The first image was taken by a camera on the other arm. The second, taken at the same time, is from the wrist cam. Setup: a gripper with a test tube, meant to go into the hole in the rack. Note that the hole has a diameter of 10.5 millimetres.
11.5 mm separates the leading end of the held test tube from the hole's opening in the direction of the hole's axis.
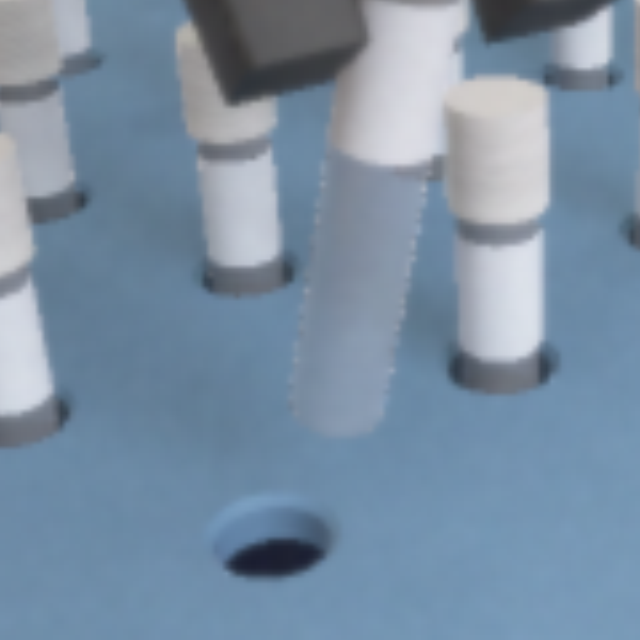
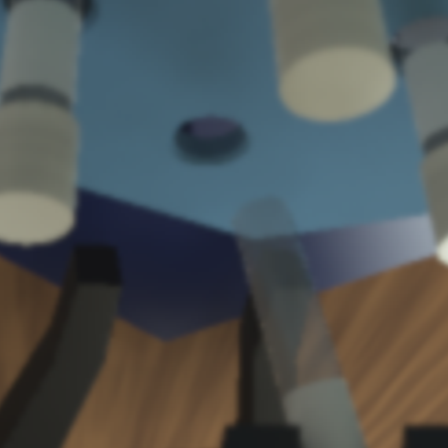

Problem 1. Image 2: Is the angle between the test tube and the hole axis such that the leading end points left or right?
left

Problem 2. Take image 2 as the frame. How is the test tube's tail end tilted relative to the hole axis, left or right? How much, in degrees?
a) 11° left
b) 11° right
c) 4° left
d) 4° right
b

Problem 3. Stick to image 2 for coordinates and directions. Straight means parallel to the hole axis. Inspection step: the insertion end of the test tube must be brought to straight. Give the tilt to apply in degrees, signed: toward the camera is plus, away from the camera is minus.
-4°

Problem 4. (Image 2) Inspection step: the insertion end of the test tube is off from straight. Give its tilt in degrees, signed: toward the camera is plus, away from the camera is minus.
4°
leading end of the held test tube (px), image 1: (334, 412)
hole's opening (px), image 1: (271, 534)
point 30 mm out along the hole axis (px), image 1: (237, 229)
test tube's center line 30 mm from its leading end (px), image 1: (390, 84)
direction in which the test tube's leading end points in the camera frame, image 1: [-0.13, 0.76, 0.64]
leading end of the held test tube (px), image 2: (259, 210)
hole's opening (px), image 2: (209, 142)
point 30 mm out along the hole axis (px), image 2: (218, 340)
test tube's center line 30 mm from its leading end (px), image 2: (325, 431)
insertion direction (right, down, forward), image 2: [-0.07, -0.78, 0.63]
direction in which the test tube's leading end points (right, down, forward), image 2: [-0.26, -0.80, 0.55]
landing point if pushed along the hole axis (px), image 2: (253, 142)
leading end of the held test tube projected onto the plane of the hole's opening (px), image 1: (343, 520)
